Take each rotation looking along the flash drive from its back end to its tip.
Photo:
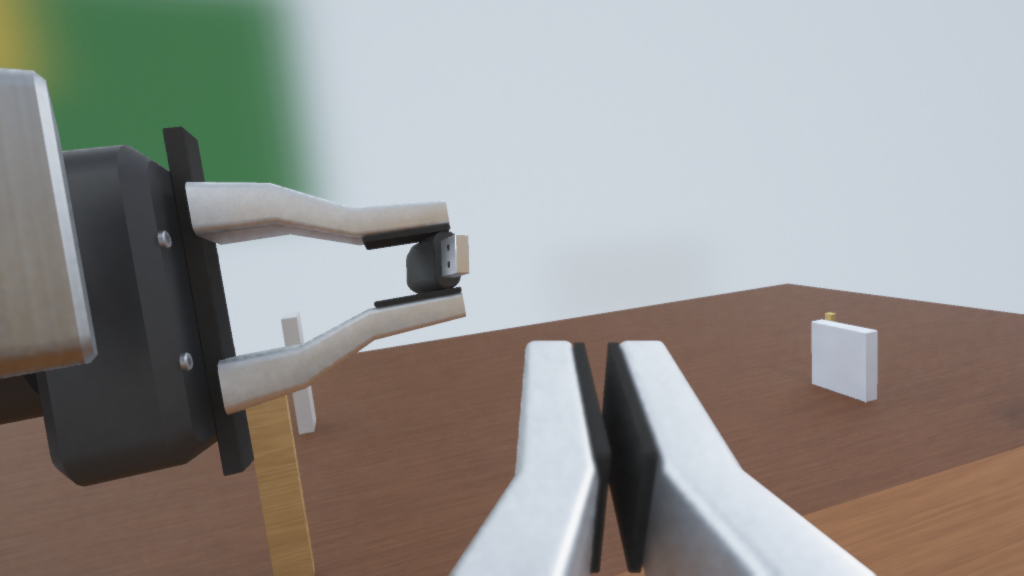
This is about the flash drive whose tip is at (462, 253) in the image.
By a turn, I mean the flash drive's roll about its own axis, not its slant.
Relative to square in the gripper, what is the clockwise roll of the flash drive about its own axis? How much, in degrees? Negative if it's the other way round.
-9
